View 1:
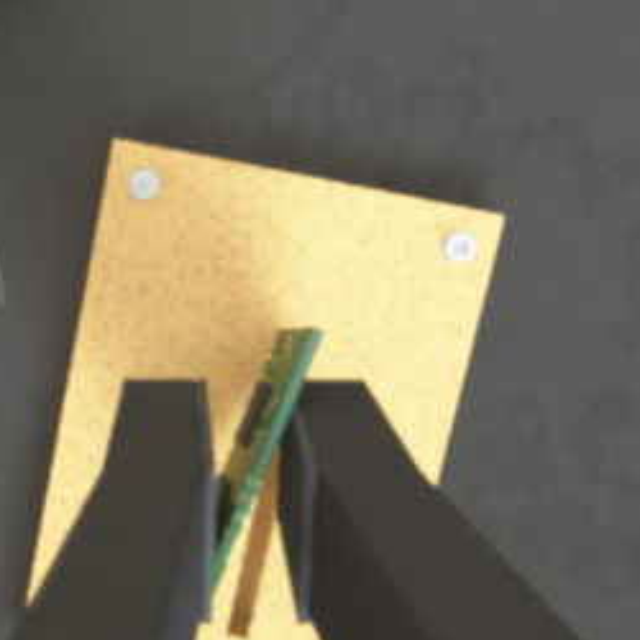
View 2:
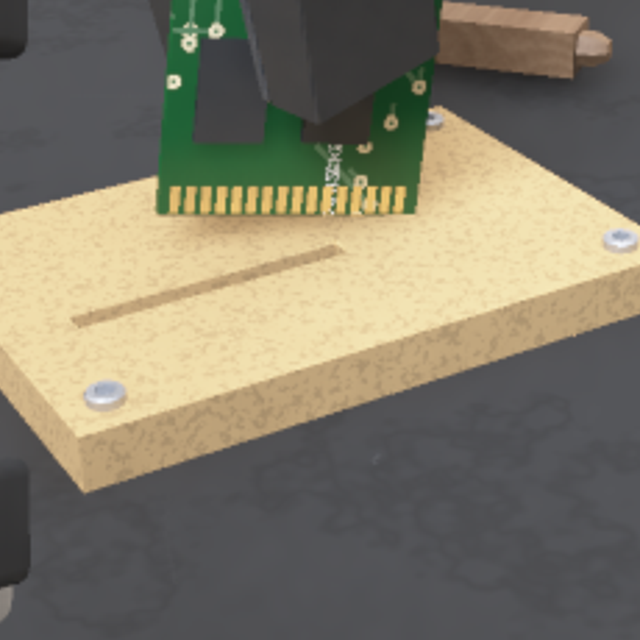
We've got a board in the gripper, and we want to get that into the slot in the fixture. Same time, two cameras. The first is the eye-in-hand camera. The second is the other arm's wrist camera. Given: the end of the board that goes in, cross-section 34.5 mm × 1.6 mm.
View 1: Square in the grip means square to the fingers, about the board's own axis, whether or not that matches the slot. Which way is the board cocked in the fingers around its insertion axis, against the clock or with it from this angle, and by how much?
With the clock, 22.4°

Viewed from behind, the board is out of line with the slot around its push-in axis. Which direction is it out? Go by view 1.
Clockwise

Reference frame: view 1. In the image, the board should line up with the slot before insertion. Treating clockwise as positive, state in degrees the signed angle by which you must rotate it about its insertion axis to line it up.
-11.4°

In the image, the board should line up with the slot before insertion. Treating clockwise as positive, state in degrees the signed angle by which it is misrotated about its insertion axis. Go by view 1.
+11.4°

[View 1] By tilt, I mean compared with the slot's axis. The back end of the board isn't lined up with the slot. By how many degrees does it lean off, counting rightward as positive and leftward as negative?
+2.9°

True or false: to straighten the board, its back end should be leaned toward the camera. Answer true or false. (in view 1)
false

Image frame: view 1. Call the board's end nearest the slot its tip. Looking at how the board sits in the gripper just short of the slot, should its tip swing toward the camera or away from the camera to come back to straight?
Its tip should swing 10.0° toward the camera.

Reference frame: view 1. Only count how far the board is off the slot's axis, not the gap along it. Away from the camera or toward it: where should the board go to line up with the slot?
Away from it

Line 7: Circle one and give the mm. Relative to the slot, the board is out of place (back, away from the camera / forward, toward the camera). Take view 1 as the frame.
Forward, toward the camera, 15 mm

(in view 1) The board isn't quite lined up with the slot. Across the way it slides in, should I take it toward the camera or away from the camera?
away
